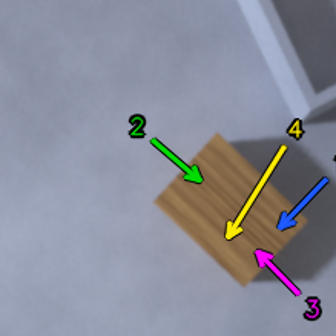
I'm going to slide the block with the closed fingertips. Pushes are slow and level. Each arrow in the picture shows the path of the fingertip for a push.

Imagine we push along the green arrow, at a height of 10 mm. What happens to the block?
It slides along with almost no turn.
